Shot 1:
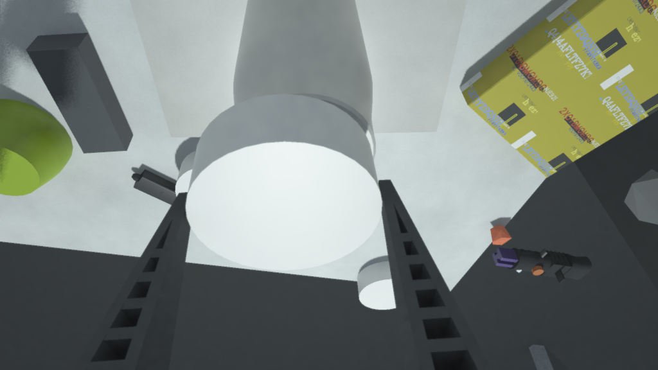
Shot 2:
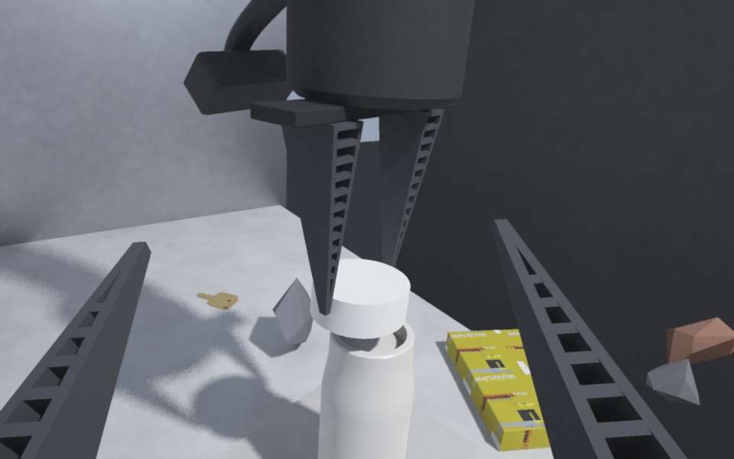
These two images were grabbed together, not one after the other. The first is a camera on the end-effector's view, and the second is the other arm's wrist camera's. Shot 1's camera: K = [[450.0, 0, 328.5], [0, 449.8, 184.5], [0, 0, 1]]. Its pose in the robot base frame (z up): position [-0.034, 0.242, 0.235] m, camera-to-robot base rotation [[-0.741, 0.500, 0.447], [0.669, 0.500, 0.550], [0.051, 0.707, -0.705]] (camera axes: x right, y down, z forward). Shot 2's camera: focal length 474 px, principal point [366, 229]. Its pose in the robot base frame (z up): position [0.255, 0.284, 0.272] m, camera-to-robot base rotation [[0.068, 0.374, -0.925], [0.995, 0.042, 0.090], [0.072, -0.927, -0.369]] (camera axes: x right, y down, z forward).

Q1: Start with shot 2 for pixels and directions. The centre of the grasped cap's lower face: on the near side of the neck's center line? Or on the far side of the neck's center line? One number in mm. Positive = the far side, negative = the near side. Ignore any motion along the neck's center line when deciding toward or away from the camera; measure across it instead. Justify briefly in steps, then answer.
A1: Shot 2: leading end at [358, 311], neck at [372, 331]
Shot 1: leading end at [285, 166], neck at [304, 155]
Let g be the gap along the axis, d the offset away from shot 2's camera, and s the offset to the right in shot 2
s ≈ -8.7 mm
In shot 2 it looks 9.7 mm out along the axis: 0.83 g + 0.55 d + 0.01 s = 9.7
In shot 1 it looks 3.1 mm out along the axis: 0.66 g - 0.45 d + 0.6 s = 3.1
Solving: g = 12.2 mm, d = -0.6 mm
Answer: -0.6
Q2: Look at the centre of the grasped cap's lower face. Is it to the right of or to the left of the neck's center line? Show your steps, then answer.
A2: Leading end at [358, 311], neck at [372, 331]
Gap along the axis ≈ 12.2 mm
Pushed straight on, it lands at [356, 330]
Its miss has a component of 15.8 px left
Scale that way ≈ 1.81 px/mm
Offset = 15.8 / 1.81 = 8.7 mm
Answer: left
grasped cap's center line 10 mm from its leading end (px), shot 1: [285, 191]
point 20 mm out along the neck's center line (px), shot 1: [305, 200]
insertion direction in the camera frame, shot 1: [-0.05, -0.71, 0.71]
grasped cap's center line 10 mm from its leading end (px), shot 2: [359, 295]
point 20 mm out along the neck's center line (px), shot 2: [375, 299]
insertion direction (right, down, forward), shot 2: [-0.07, 0.93, 0.37]
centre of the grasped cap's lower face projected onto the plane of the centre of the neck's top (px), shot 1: [286, 140]
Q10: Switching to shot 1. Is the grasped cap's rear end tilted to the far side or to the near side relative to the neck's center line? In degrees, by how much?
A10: far side, 1 degree
